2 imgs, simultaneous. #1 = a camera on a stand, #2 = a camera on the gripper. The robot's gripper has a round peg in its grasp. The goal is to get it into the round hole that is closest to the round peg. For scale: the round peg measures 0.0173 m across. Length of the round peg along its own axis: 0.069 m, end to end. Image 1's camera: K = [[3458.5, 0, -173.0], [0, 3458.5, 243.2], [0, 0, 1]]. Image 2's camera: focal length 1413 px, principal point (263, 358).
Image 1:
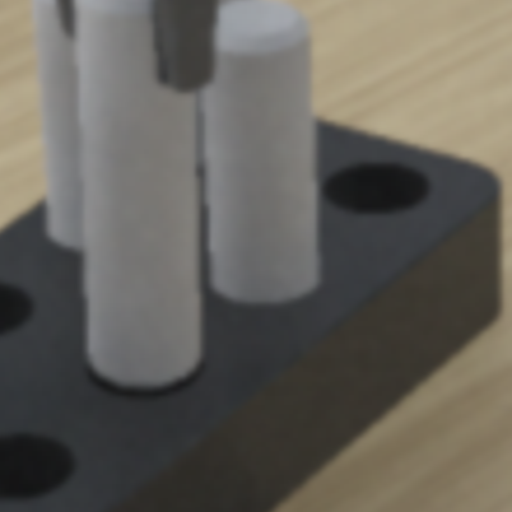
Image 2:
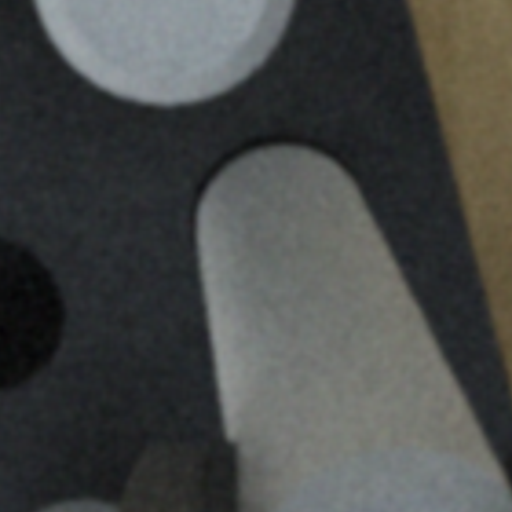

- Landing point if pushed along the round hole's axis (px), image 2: (279, 220)
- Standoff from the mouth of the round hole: 0.5 mm
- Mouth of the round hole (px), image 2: (279, 220)
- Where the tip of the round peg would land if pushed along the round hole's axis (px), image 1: (145, 366)
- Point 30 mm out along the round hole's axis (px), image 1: (134, 200)
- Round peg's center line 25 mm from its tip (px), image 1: (141, 229)
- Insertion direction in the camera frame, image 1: [0.10, 0.87, 0.49]
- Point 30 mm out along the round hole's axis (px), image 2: (297, 332)
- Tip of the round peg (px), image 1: (145, 363)
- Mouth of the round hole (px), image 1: (145, 366)

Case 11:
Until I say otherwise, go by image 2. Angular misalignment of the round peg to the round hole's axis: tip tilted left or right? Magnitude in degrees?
3° left
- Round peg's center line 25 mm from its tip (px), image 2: (308, 313)
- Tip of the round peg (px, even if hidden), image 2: (279, 222)
